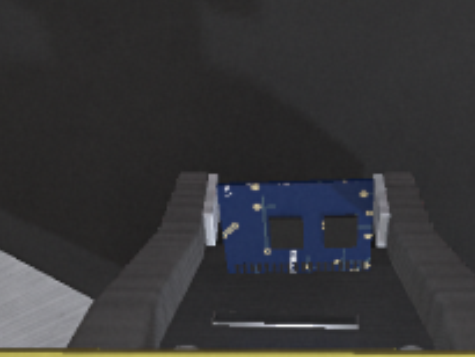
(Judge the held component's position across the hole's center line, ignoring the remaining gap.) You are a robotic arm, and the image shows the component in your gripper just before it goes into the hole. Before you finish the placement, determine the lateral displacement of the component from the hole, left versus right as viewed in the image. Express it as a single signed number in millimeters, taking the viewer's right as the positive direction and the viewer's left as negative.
+3.6 mm
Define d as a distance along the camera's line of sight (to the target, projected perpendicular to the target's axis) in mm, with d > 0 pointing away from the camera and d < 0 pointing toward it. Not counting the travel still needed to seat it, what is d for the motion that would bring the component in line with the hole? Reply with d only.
-3.2
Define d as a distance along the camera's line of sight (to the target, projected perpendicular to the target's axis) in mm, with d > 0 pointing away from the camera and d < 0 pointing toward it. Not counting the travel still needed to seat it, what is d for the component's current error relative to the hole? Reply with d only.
3.2
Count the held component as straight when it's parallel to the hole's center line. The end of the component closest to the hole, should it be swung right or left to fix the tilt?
It should be swung left.
